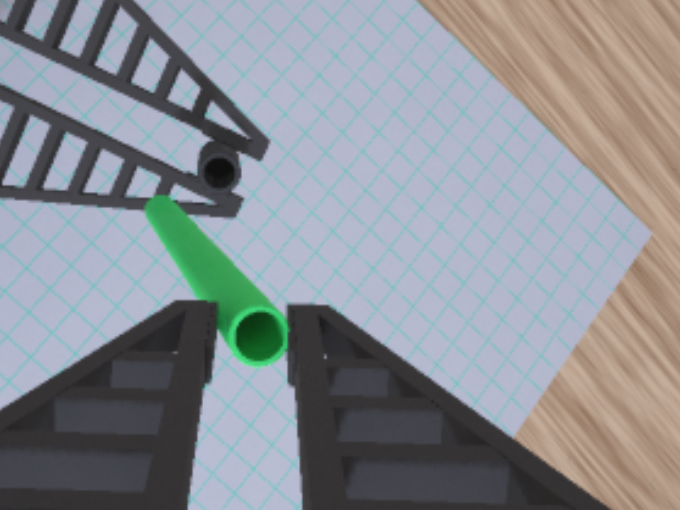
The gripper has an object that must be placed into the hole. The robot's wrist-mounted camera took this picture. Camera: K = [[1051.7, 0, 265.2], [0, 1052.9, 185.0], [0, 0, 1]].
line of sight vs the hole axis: 10°
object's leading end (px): [160, 210]

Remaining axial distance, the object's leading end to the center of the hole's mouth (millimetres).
Can't tell exactly from nearly end-on: about 1 to 28 mm. A side view would settle it.

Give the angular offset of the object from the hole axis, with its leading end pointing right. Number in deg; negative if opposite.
-8

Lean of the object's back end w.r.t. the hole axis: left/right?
right
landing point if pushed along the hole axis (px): [162, 203]
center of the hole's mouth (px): [219, 173]
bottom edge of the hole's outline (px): [219, 188]
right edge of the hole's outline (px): [235, 172]

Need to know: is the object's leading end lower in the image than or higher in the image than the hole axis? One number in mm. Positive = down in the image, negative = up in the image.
7.3

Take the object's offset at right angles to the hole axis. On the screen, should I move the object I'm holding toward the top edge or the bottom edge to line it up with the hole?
top
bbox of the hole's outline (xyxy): [203, 157, 235, 188]
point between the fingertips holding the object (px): [251, 318]

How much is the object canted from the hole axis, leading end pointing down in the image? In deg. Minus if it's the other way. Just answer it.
5
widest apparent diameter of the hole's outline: 32 px
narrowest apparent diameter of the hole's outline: 31 px
